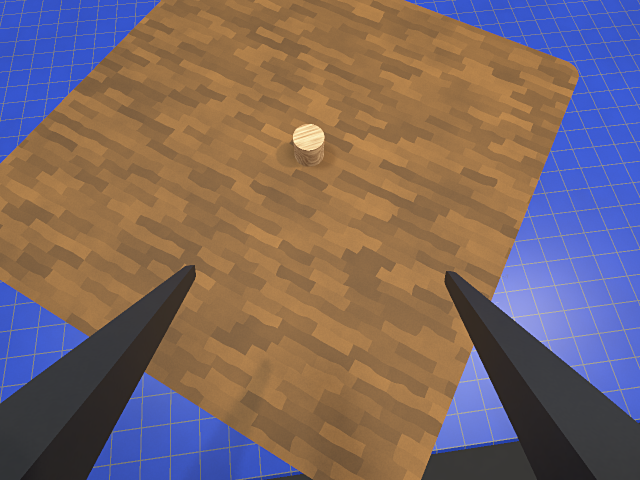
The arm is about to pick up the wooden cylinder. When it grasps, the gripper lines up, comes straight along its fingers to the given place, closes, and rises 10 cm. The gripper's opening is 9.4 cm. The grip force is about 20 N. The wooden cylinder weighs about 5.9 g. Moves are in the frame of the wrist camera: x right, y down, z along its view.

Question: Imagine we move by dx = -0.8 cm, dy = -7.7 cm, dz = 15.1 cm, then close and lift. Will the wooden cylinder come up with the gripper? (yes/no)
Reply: no

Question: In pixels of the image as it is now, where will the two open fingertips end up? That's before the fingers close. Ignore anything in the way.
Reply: (248, 154) and (370, 157)

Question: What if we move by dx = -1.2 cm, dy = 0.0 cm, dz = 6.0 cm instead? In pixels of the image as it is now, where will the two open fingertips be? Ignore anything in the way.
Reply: (210, 261) and (386, 265)

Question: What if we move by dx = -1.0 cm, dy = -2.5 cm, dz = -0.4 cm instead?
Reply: (165, 203) and (421, 209)

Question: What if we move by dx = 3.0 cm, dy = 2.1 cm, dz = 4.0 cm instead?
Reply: (285, 307) and (480, 311)

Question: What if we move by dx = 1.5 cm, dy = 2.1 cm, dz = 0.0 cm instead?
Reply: (234, 327) and (484, 332)

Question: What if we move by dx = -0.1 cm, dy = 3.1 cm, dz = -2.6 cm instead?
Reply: (164, 377) and (469, 384)

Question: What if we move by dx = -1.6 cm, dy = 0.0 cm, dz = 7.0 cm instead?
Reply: (206, 260) and (375, 264)

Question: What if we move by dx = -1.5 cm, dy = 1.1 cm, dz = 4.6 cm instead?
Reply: (194, 284) and (383, 289)
